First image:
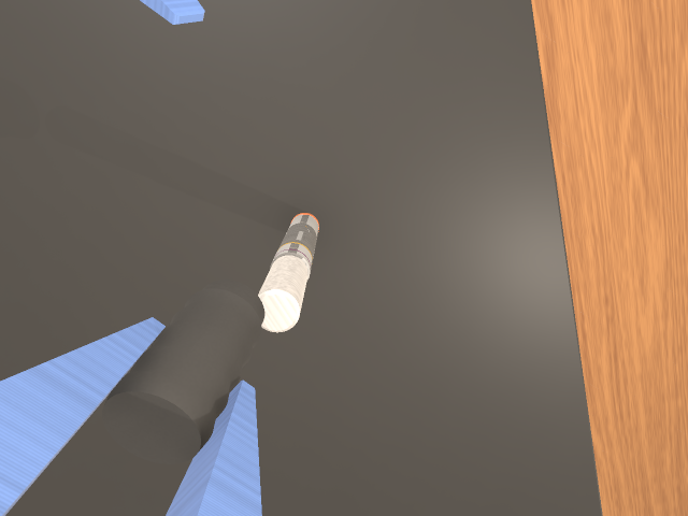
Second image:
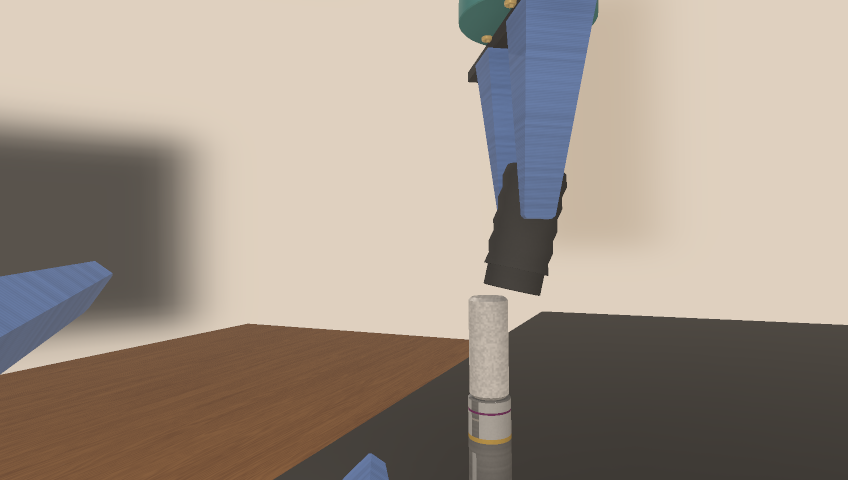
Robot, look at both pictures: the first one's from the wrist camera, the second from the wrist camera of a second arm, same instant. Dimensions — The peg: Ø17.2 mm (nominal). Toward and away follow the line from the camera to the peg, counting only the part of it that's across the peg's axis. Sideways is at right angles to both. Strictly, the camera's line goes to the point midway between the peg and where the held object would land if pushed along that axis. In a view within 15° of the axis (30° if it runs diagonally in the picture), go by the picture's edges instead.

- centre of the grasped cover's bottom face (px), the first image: (232, 308)
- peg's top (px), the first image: (275, 313)
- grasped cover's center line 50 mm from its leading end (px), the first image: (153, 426)
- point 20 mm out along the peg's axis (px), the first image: (266, 340)
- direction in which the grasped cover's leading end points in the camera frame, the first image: [0.13, -0.45, 0.89]
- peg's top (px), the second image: (487, 296)
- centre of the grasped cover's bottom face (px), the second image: (511, 289)
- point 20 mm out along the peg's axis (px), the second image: (487, 251)
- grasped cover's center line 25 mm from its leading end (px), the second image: (523, 230)
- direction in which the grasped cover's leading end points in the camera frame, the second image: [-0.21, 0.98, -0.04]
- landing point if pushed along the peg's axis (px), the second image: (511, 299)
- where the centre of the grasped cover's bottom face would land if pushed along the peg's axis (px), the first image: (235, 303)
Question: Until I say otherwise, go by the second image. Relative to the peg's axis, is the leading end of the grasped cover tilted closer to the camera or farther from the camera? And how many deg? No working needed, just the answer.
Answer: closer, 4 degrees
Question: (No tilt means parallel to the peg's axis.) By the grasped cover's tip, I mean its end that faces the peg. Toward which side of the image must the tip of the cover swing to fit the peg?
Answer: Right
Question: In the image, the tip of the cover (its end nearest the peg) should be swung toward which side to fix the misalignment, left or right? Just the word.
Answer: right
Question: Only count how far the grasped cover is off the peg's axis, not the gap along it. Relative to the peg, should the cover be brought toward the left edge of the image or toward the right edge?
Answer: It should be brought toward the left edge.
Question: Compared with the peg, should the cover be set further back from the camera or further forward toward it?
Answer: Further back
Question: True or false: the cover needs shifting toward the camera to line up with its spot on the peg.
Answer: False
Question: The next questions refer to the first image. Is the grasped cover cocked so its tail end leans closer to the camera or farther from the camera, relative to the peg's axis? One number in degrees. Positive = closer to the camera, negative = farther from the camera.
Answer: -13
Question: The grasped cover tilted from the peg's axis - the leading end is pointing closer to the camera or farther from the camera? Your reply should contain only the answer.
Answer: closer
